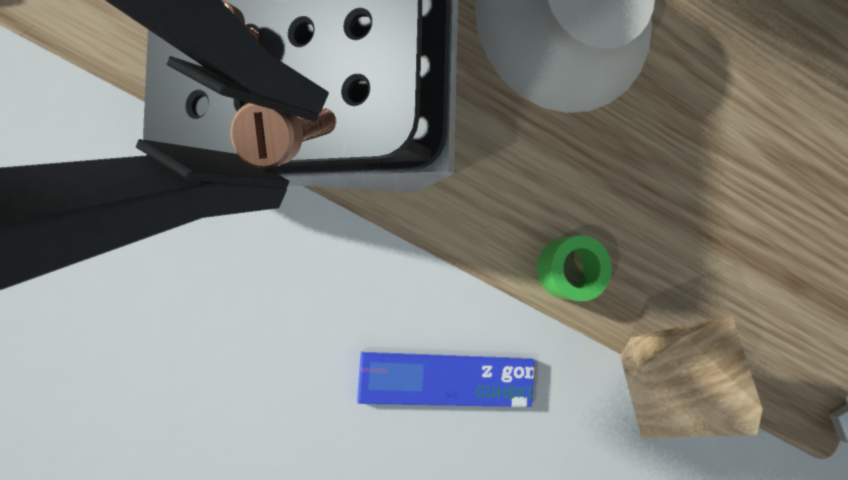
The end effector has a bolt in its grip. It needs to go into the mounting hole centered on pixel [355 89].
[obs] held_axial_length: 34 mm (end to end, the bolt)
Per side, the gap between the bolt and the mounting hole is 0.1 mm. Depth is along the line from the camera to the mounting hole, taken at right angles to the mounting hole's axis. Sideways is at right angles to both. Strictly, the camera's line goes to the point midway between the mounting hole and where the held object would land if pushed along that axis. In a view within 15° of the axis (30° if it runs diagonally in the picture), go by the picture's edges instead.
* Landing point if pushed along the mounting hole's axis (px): (371, 141)
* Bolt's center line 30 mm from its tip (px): (269, 133)
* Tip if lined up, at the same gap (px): (306, 62)
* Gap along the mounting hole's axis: 23 mm
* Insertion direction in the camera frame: [0.38, 0.05, 0.93]

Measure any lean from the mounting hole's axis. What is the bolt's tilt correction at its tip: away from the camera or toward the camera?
The tip needs 19.0° toward the camera.

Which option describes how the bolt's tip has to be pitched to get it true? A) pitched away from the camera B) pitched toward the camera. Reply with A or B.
B
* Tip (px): (324, 121)
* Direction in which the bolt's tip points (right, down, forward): [0.17, -0.25, 0.95]

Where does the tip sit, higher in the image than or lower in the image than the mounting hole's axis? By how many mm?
Lower, 10 mm
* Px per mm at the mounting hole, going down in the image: 3.9

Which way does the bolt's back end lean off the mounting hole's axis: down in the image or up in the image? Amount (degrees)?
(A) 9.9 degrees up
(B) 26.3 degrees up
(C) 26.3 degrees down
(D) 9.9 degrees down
D
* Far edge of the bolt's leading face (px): (312, 115)

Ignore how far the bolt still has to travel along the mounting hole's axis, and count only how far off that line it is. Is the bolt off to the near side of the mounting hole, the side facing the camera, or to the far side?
near
